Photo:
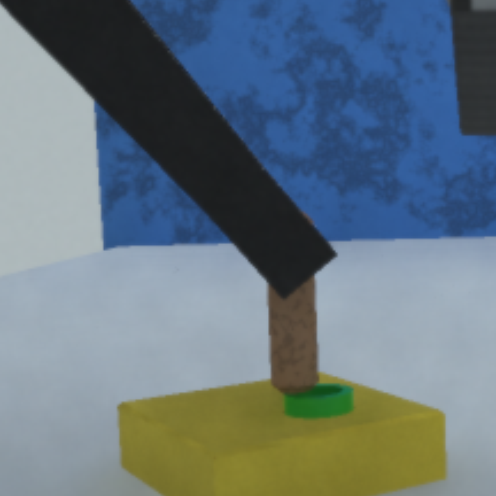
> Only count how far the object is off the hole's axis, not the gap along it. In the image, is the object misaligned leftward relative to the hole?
Yes
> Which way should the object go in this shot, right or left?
It should go right.
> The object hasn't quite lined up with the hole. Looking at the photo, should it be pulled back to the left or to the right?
It should be pulled back to the right.
